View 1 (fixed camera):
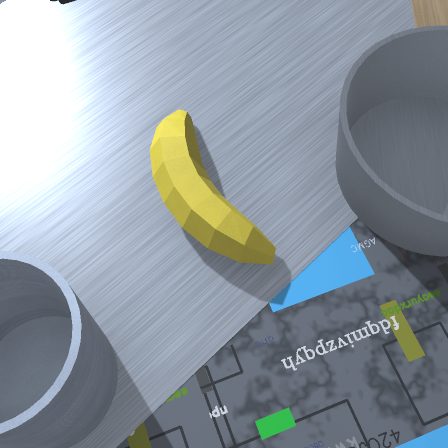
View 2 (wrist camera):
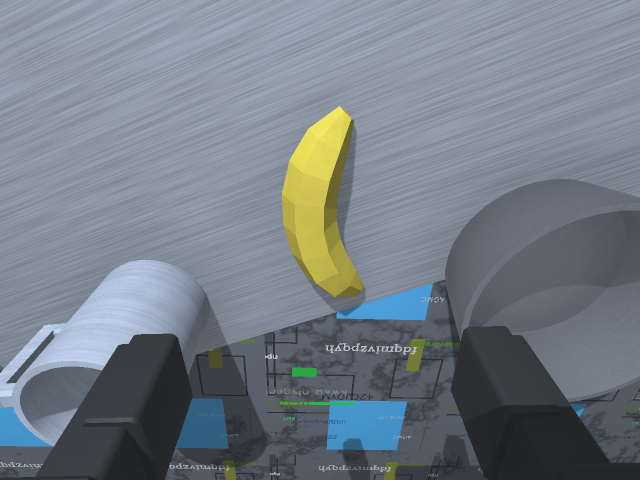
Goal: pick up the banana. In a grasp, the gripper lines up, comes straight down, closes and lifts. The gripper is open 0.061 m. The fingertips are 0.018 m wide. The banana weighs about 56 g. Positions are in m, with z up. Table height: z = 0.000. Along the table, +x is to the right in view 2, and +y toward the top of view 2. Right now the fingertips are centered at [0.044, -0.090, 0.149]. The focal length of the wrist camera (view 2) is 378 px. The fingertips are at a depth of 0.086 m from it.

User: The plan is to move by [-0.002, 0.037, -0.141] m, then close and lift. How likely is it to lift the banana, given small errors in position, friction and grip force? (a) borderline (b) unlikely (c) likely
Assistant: b

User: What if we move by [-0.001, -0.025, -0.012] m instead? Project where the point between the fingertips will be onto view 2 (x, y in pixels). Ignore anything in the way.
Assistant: [316, 396]

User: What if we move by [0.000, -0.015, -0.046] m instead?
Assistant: [319, 295]
